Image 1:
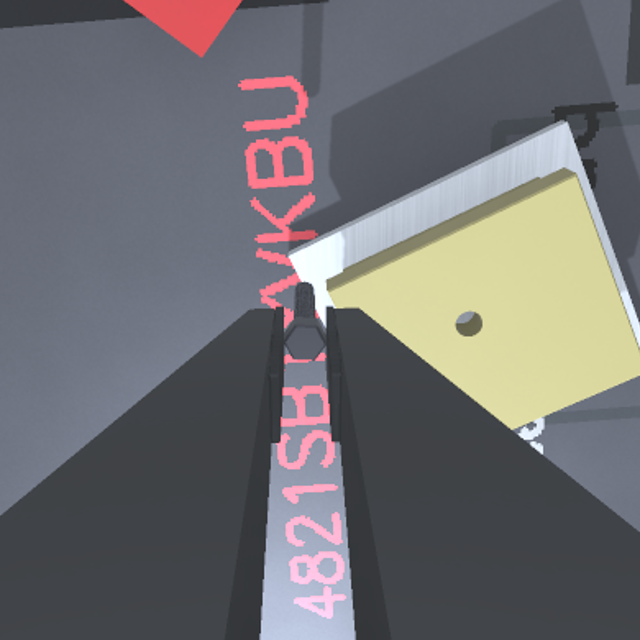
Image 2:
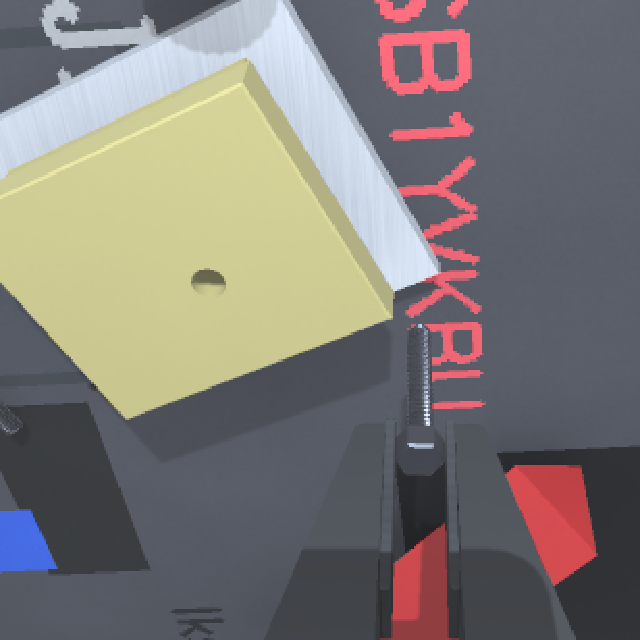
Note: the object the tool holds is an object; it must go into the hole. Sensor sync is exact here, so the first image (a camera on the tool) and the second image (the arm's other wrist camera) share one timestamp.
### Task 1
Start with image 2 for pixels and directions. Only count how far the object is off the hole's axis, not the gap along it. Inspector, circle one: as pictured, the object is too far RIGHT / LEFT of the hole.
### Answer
Right
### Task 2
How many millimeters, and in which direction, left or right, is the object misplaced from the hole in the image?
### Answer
34.6 mm, right
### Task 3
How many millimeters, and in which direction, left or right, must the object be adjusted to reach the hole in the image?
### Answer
34.6 mm, left
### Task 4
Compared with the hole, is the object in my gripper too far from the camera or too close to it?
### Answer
It's too far from the camera.
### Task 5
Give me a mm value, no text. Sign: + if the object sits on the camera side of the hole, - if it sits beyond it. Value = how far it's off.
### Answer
-2.3
